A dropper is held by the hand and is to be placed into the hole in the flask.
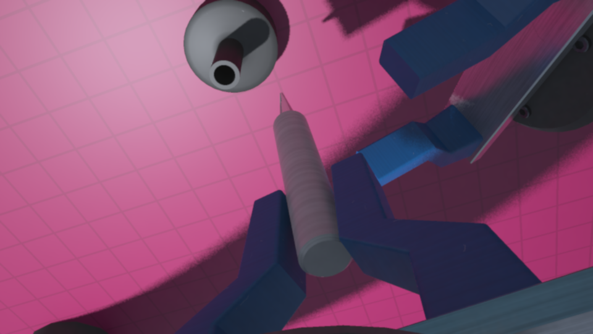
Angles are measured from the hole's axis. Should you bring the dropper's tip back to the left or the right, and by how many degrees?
The right, 4°
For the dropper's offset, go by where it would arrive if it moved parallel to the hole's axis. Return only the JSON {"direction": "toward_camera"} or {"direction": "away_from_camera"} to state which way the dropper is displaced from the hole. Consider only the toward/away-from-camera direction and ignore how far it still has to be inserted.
{"direction": "away_from_camera"}
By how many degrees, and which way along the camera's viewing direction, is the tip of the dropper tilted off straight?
3° away from the camera
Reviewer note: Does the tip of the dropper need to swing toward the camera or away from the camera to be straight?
The tip needs to swing 3° toward the camera.
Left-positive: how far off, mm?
-24 mm
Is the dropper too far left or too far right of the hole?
right
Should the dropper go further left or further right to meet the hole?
left
